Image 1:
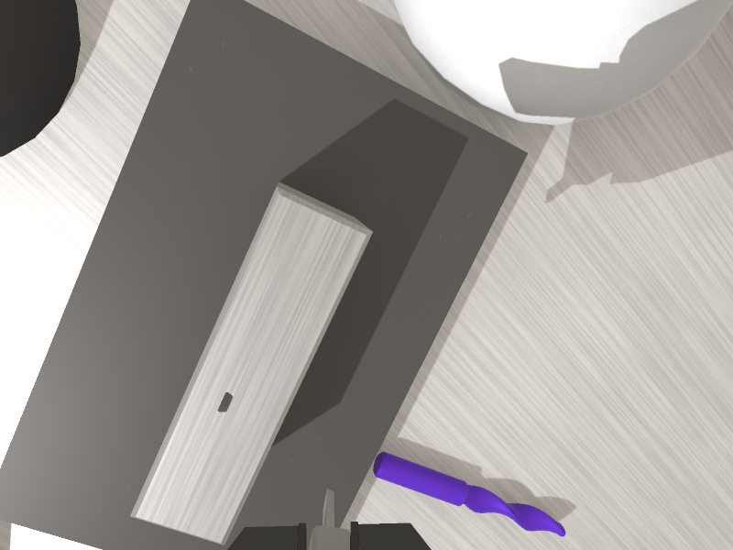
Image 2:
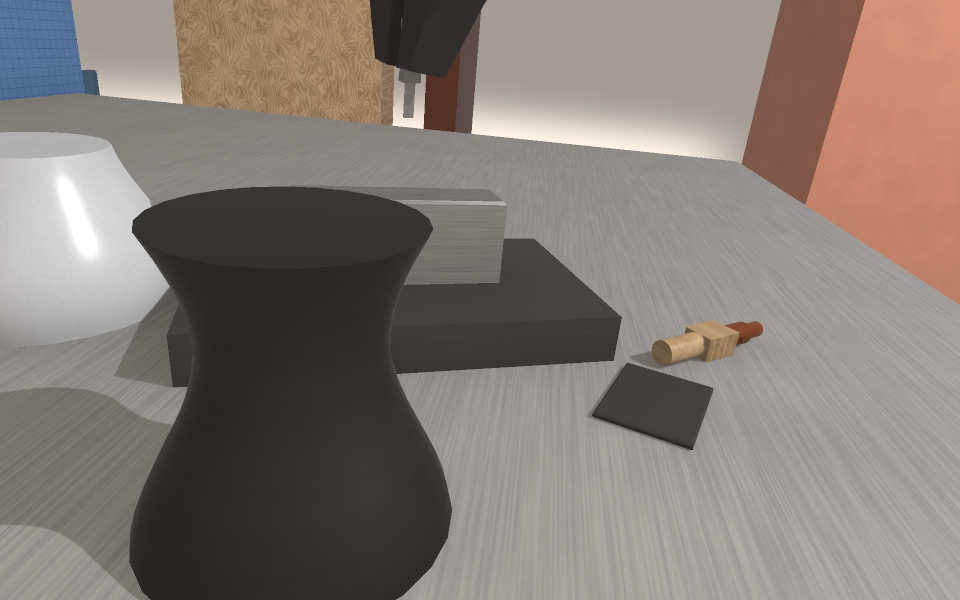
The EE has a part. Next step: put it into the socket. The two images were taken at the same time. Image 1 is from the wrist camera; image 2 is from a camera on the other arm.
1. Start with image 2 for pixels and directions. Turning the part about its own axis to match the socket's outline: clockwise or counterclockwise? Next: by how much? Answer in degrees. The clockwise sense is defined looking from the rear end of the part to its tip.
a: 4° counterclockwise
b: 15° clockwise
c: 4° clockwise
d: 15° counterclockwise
b

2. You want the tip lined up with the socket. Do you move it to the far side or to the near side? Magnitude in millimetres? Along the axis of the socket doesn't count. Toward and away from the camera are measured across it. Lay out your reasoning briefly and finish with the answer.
Image 2: tip at (407, 117), socket at (418, 195)
Image 1: tip at (328, 499), socket at (225, 402)
Let g be the gap along the axis, d the offset away from image 2's camera, and s the offset to the right in image 2
s ≈ -4.9 mm
In image 2 it looks 27.8 mm out along the axis: 0.97 g + 0.23 d = 27.8
In image 1 it looks 20.0 mm across the axis (right is positive): 0.94 d - 0.35 s = 20.0
Solving: g = 24.0 mm, d = 19.5 mm
=> 19.5 mm to the near side

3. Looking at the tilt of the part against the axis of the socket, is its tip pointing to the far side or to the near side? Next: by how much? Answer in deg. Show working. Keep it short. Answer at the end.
If it were straight, the part would be seen about 83° from end-on
It's seen about 78° from end-on
Its rear end leans 83 - 78 = 5° to the near side, so its tip points to the far side
=> 5° to the far side

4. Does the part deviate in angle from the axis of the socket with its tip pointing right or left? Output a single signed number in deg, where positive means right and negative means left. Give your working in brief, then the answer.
Tip at (407, 117)
10 mm back along its center line: (409, 89)
If it were straight, that would be at (408, 88)
The difference has a component of 0.4 px right
At about 2.81 px/mm, that's 0.4 / 2.81 = 0.1 mm
Its rear end leans asin(0.1 / 10) = 1° that way, so its tip points left
=> -1
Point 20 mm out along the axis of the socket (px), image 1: (212, 454)
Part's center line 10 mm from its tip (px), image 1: (328, 538)
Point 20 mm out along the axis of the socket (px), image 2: (420, 137)
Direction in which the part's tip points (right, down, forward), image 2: [-0.11, 0.88, 0.46]
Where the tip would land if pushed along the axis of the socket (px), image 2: (405, 182)
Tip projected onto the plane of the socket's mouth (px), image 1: (319, 431)

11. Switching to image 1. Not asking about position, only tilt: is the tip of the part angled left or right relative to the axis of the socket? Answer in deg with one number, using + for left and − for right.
-5

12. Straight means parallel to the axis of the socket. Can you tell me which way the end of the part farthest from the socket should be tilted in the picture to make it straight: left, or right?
Right
